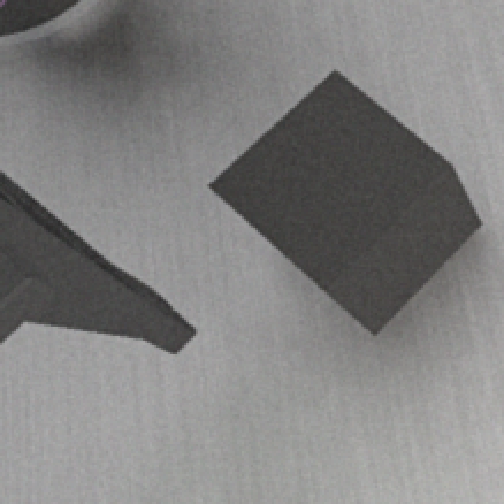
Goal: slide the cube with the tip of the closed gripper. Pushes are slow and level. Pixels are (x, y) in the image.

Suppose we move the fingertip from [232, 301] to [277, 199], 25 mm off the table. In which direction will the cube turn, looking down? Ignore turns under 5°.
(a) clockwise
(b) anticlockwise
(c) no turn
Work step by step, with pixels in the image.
In the image, it goes mostly up.
The center of mass is at [355, 206]. Projected to the push's height, it's at [350, 200].
The push's line passes left of the center of mass.
Pushing up, left of the center of mass, turns it clockwise.
Answer: a
